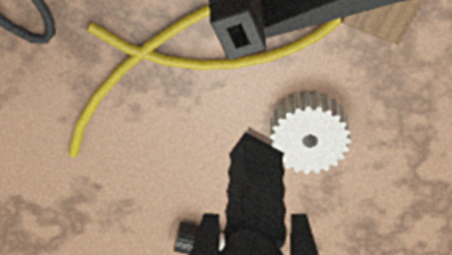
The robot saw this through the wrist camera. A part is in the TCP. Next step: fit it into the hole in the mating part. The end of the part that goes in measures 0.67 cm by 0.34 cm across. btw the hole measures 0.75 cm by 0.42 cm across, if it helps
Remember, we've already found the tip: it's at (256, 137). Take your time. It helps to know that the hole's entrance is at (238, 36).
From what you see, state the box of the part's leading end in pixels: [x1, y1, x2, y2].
[241, 126, 272, 149]
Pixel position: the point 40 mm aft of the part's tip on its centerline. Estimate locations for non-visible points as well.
(255, 250)
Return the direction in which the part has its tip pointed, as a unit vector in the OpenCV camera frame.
[0.00, -0.42, 0.91]
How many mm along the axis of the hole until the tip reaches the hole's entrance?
26.0 mm
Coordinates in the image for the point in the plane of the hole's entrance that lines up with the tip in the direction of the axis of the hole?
(250, 64)
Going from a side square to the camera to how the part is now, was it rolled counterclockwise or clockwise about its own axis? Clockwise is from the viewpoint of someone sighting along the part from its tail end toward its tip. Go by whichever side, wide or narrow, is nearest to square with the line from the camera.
Clockwise
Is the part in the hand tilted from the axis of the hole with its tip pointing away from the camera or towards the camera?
Away
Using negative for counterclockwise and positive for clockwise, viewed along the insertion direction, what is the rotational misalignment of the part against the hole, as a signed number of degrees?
-39°
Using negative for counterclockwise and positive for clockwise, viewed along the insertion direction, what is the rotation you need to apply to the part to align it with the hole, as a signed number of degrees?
+39°
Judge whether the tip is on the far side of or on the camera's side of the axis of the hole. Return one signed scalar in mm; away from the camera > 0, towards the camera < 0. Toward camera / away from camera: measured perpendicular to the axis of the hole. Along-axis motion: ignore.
9.8
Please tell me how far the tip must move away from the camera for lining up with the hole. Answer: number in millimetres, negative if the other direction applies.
-9.8
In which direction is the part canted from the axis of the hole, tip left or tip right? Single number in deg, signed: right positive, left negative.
4
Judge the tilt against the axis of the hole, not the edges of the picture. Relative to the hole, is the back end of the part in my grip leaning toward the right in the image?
No
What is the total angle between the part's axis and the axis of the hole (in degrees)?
15°
